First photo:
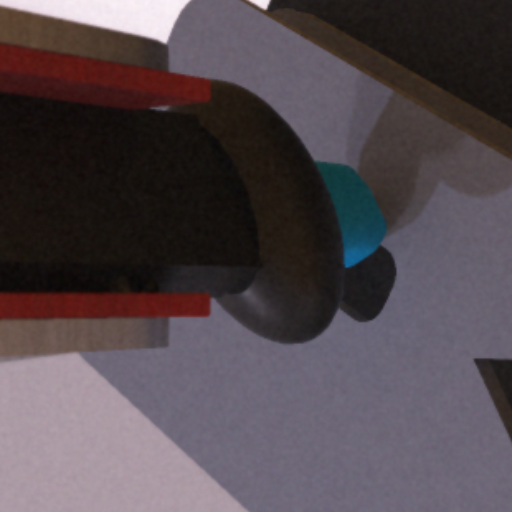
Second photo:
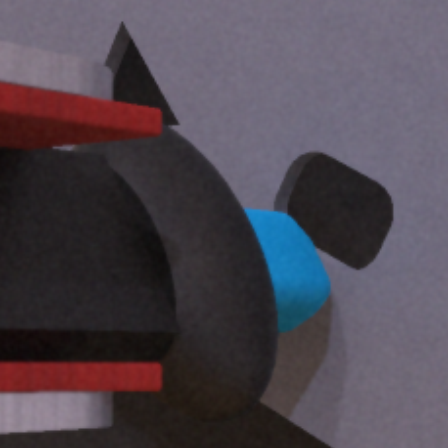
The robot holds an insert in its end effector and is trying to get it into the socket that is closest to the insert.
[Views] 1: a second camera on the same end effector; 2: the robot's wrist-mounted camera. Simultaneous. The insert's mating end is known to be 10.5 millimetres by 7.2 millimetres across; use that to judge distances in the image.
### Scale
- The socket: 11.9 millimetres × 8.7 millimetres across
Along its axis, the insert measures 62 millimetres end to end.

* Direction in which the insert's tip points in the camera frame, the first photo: [0.64, 0.00, 0.77]
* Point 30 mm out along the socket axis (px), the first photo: (150, 252)
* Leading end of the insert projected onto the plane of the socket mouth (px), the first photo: (370, 218)
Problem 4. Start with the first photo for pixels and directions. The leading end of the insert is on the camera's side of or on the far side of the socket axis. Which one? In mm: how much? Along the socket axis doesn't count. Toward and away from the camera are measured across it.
1.9 mm to the camera's side
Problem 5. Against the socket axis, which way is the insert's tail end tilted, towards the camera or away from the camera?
Towards
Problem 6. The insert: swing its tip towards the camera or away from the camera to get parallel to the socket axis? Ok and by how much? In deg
6 degrees towards
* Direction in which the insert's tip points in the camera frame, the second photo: [0.64, 0.00, 0.77]
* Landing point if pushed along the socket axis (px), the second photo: (309, 273)
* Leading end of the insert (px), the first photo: (361, 217)
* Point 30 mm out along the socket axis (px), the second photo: (154, 202)
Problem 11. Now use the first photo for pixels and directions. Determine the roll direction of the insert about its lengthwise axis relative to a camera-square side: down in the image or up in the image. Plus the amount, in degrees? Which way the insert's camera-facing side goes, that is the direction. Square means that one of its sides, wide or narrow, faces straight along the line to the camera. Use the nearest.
34 degrees up
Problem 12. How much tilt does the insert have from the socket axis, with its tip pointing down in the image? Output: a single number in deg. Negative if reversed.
-2
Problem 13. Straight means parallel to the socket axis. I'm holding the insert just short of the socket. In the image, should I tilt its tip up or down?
Down
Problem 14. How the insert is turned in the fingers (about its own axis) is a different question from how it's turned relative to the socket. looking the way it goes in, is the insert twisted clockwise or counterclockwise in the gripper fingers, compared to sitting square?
counterclockwise
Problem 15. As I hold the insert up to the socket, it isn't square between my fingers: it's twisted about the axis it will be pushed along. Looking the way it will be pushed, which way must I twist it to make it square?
Clockwise
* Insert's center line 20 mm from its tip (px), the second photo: (165, 264)
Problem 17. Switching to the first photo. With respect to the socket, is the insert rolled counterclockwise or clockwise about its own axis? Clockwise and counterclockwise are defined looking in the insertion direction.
Clockwise
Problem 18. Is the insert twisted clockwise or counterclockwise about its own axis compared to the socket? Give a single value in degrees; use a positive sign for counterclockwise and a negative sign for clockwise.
-32
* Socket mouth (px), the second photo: (332, 211)
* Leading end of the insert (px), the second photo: (301, 273)
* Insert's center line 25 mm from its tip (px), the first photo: (215, 206)
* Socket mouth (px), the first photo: (351, 270)
